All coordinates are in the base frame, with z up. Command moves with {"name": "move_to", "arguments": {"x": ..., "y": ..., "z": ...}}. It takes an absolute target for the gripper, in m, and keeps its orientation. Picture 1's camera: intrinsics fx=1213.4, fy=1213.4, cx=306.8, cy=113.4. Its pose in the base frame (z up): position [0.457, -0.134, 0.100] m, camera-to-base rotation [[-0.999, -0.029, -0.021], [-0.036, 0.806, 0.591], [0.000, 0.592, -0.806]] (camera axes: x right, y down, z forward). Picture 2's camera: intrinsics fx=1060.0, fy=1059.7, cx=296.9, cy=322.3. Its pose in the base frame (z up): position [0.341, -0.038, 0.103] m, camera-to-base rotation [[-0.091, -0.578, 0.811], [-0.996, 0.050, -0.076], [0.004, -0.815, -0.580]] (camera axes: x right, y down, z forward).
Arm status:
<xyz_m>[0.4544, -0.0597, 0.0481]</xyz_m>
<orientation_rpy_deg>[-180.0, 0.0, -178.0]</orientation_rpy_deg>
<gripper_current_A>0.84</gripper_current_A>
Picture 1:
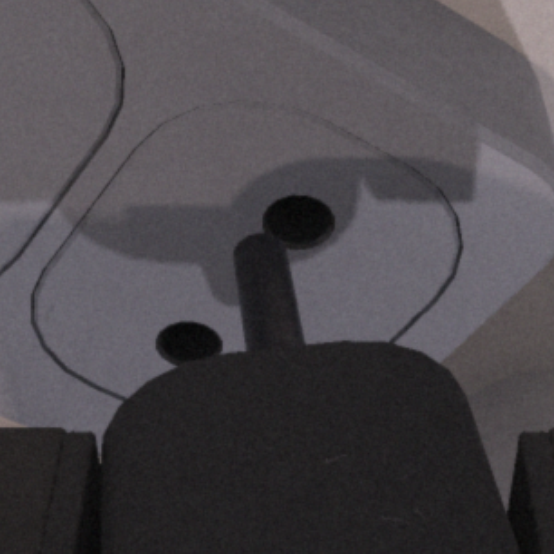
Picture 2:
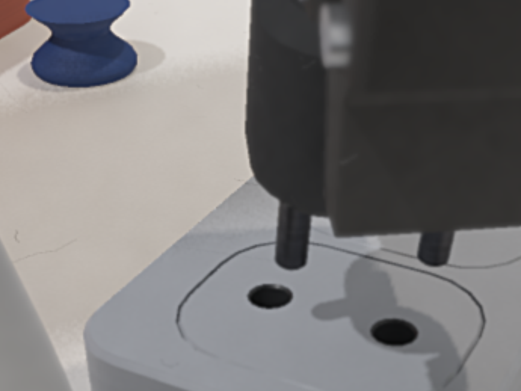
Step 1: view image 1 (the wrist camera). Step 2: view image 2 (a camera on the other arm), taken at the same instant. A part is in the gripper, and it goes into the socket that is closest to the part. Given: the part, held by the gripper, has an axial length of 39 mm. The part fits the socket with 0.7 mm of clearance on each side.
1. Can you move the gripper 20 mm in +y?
{"name": "move_to", "arguments": {"x": 0.4544, "y": -0.0397, "z": 0.0481}}
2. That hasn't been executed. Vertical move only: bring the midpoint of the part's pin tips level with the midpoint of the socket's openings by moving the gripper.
{"name": "move_to", "arguments": {"x": 0.4544, "y": -0.0597, "z": 0.0383}}
